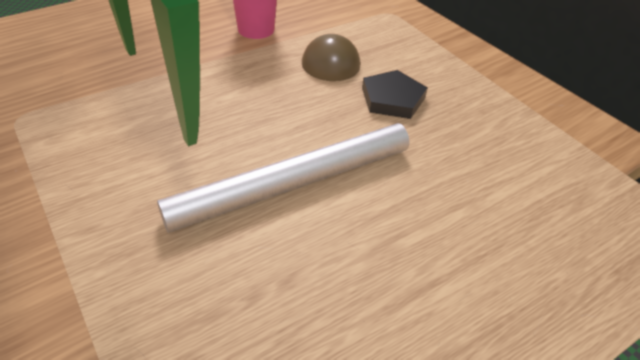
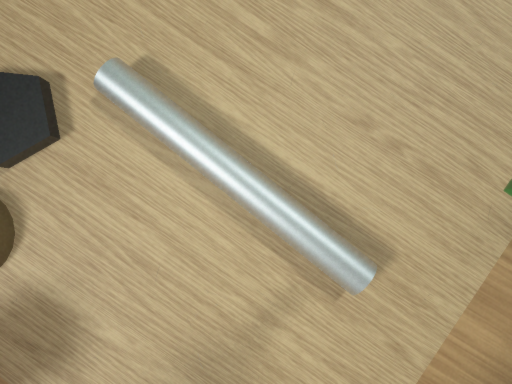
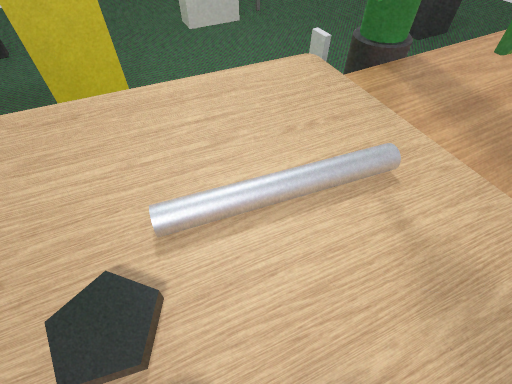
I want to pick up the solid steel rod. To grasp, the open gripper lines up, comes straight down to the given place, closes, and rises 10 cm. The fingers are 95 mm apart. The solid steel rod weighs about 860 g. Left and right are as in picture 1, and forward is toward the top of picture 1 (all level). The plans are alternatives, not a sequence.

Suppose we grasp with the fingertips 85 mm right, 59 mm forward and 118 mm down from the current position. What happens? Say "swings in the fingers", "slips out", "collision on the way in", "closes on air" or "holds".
holds

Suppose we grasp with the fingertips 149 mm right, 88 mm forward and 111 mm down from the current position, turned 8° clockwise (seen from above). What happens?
It swings in the fingers, since they grip too far from its center of mass.

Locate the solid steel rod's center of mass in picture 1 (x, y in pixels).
(292, 173)
